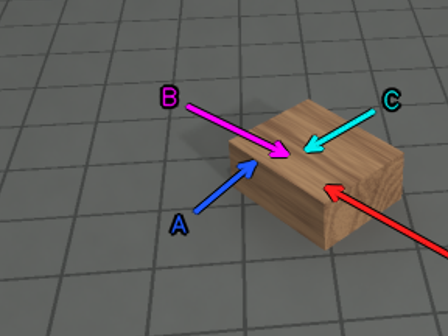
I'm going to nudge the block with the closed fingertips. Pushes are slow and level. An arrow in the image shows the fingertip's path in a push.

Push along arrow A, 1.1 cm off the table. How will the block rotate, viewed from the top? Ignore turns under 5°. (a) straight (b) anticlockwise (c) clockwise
c
